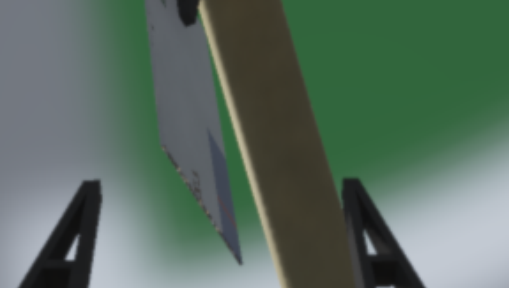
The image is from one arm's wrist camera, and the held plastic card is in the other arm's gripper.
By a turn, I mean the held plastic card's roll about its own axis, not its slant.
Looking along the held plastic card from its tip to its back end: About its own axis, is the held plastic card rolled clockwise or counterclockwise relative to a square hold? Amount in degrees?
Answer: Clockwise, 3°
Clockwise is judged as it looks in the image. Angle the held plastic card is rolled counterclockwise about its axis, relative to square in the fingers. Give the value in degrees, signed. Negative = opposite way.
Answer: -3
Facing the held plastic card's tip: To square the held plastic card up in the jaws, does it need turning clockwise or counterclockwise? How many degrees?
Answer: Counterclockwise, 3°
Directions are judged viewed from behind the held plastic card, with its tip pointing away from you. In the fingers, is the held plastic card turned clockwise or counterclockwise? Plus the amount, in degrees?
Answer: Counterclockwise, 3°
